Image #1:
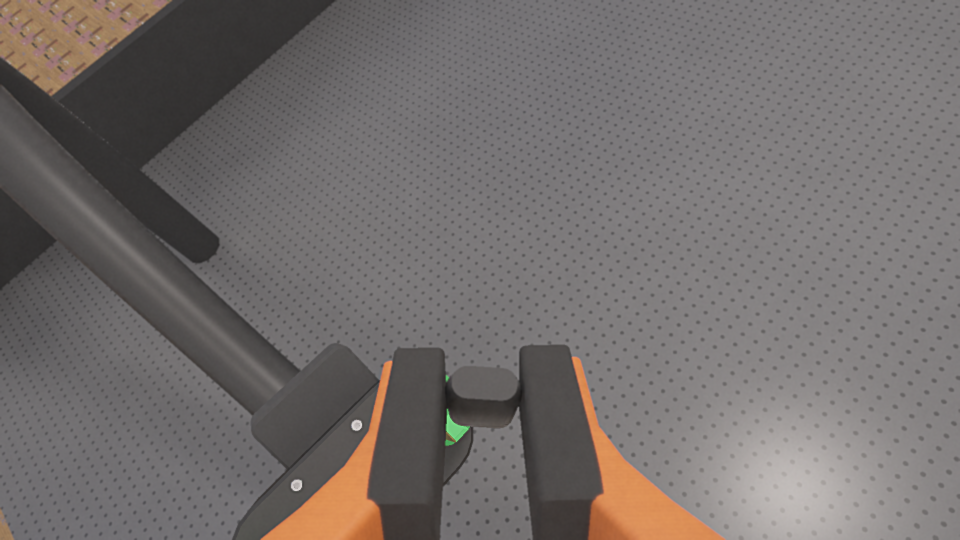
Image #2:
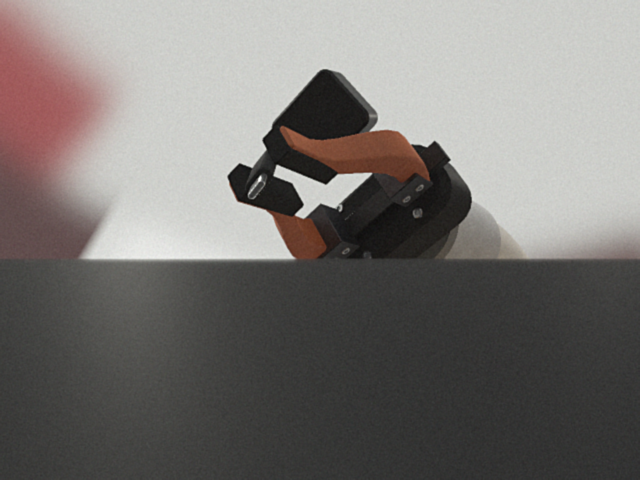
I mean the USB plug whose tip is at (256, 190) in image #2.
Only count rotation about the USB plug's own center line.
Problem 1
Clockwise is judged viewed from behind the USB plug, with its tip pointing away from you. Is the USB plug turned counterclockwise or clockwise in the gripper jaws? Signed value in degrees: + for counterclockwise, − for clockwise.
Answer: -5

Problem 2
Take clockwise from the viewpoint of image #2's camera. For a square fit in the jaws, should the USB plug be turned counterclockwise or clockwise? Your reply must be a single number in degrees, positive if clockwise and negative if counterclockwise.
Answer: 5

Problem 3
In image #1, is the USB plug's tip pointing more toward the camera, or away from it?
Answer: away
